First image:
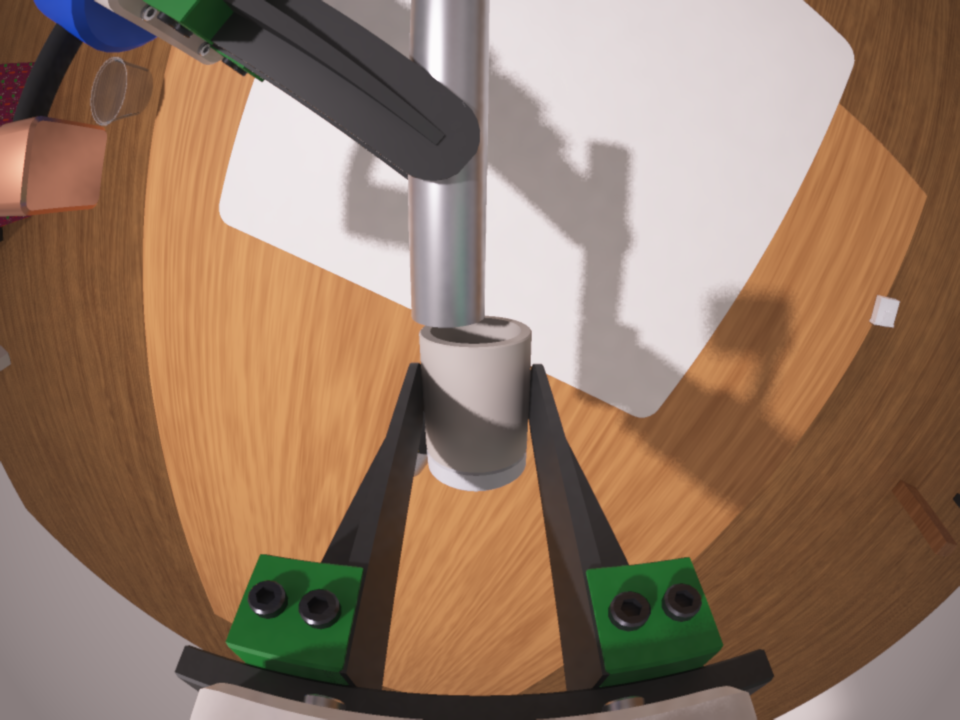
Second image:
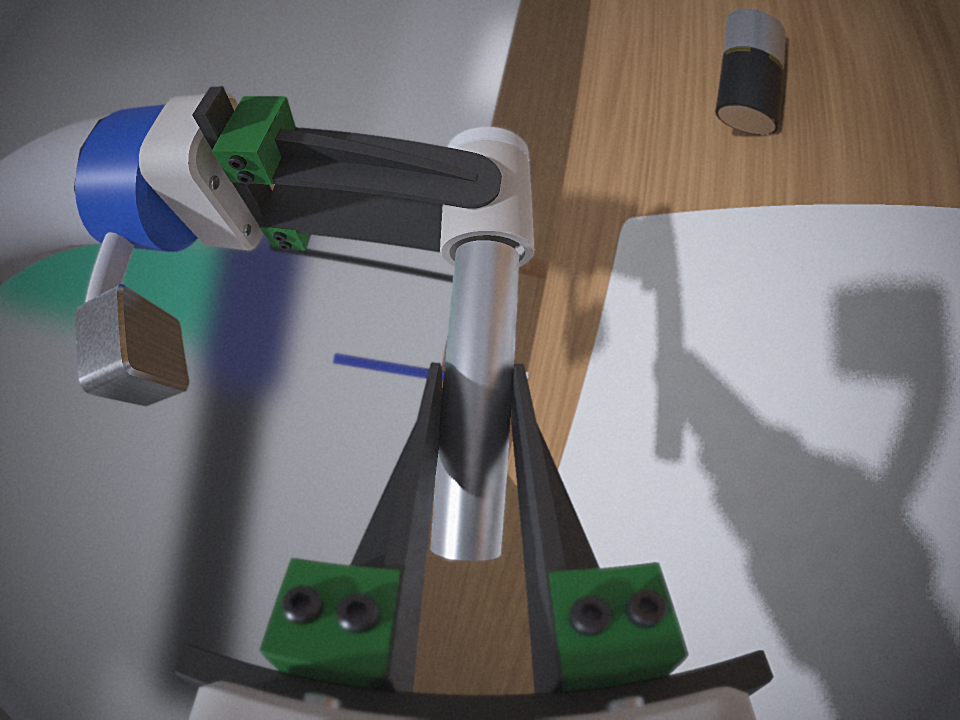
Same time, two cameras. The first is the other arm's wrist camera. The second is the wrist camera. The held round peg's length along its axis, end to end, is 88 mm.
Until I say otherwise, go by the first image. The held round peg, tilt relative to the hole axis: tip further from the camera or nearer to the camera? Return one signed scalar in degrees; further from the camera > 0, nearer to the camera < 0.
+3

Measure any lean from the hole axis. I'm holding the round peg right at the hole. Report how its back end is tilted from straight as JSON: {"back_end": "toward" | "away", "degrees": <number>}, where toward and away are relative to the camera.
{"back_end": "toward", "degrees": 3}

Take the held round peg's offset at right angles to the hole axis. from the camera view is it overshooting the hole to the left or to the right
to the left

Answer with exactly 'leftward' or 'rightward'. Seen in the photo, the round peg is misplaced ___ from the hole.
leftward

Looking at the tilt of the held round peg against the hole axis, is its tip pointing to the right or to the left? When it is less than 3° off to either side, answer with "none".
none

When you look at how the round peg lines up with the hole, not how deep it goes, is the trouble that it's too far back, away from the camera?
No
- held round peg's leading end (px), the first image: (448, 315)
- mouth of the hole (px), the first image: (475, 329)
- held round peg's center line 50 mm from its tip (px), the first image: (447, 127)
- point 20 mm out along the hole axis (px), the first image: (474, 257)
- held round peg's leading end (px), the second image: (487, 255)
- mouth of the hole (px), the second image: (487, 253)
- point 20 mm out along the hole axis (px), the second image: (486, 310)
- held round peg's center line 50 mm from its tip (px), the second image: (475, 417)
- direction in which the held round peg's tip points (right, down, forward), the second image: [0.07, -0.98, 0.20]
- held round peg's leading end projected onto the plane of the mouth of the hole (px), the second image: (487, 243)
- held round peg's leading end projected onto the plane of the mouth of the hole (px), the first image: (448, 330)

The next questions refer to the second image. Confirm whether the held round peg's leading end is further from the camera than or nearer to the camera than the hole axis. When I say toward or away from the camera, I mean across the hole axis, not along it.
nearer

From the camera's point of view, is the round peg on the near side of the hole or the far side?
The near side.
